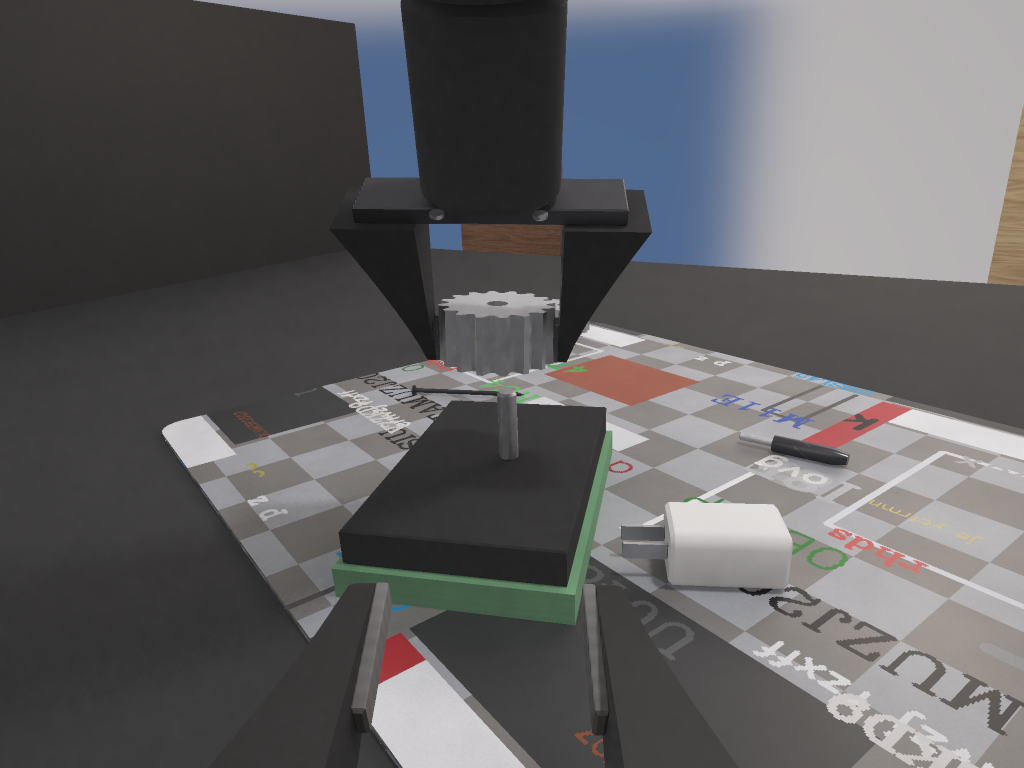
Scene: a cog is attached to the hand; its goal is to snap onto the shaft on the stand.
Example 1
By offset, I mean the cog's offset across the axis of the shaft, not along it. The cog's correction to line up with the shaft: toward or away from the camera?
Away
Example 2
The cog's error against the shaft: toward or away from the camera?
Toward
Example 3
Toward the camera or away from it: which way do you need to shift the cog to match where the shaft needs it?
Away
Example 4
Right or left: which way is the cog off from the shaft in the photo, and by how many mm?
Left, 3 mm
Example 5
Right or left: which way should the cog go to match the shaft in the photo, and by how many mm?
Right, 3 mm
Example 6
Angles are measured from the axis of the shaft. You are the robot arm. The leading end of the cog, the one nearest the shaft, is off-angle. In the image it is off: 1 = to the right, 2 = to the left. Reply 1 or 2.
2
